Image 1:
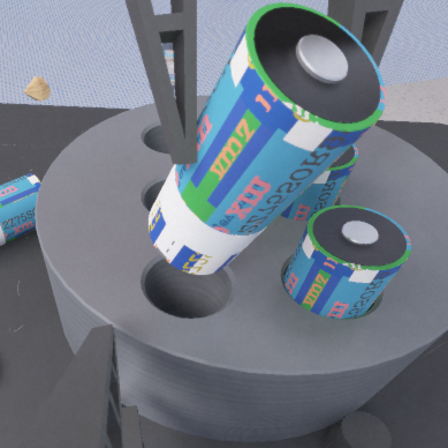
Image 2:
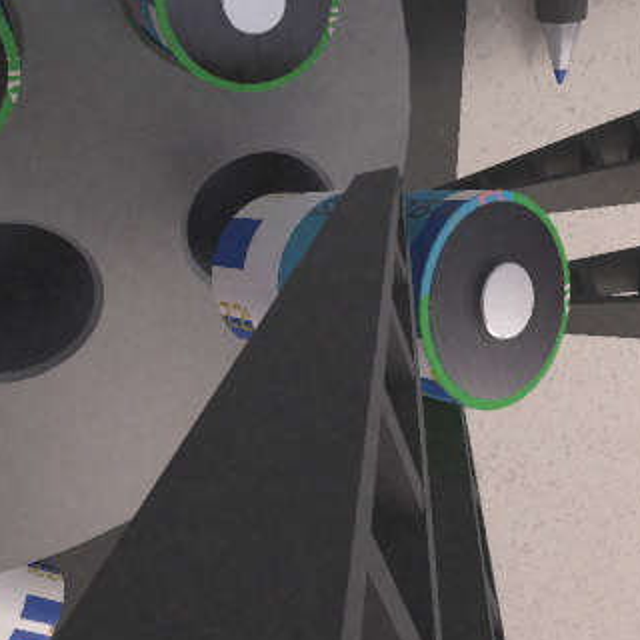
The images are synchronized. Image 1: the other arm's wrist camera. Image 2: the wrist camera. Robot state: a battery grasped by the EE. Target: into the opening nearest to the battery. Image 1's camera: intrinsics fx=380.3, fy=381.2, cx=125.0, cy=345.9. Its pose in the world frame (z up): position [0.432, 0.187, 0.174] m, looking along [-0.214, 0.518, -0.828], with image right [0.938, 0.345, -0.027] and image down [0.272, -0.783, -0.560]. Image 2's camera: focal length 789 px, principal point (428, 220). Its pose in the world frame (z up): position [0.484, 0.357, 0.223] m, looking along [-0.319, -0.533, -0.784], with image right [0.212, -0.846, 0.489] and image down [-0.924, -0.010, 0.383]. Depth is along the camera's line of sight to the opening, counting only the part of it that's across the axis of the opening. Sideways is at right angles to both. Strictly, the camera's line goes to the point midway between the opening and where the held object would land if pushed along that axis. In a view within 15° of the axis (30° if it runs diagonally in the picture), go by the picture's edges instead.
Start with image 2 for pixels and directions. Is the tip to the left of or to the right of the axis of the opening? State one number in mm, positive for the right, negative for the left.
-2.9

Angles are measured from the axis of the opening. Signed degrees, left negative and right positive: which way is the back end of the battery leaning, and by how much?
+21.8°

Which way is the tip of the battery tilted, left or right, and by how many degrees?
Left, 21.8 degrees

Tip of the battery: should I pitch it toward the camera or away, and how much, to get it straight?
Toward, 9.0°

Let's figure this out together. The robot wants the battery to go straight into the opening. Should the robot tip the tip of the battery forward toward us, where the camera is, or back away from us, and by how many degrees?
Forward toward us, 9.0 degrees.
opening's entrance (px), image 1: (188, 281)
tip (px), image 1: (192, 232)
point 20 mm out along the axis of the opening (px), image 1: (194, 241)
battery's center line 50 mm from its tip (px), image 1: (284, 109)
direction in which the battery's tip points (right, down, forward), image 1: [-0.25, 0.28, 0.93]
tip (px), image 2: (284, 271)
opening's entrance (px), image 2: (264, 225)
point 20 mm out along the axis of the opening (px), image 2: (295, 262)
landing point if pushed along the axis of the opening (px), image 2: (252, 231)
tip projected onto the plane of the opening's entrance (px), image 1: (186, 276)

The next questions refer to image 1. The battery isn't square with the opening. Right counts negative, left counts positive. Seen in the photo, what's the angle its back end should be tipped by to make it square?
19.3°

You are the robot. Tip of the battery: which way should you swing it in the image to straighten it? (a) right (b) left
a
